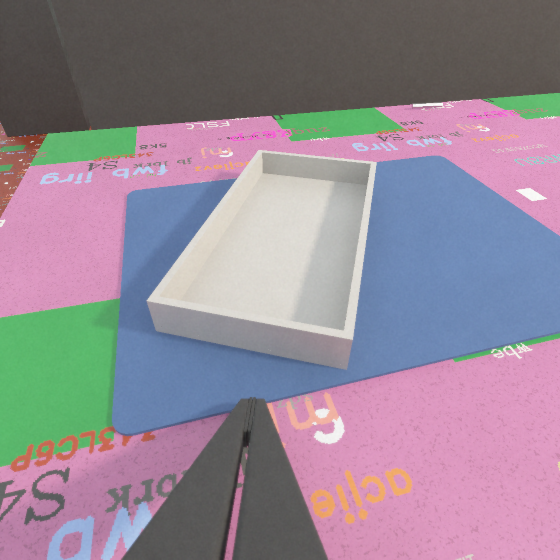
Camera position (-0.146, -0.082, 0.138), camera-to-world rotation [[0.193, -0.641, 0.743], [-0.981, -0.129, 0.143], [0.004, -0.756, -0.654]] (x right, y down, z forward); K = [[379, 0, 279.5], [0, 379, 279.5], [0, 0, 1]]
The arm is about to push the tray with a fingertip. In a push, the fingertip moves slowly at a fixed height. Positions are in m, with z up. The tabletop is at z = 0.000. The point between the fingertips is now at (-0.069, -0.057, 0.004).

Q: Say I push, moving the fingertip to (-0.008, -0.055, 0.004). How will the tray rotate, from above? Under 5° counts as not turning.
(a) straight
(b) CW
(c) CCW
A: a
